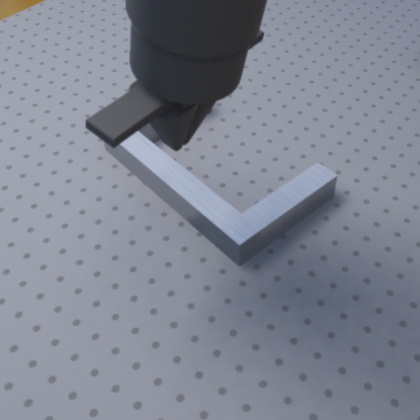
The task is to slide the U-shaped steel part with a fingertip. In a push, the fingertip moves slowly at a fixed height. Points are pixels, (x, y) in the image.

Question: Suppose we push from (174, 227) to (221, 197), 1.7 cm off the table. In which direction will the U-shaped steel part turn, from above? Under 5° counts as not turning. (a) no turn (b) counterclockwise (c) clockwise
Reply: b
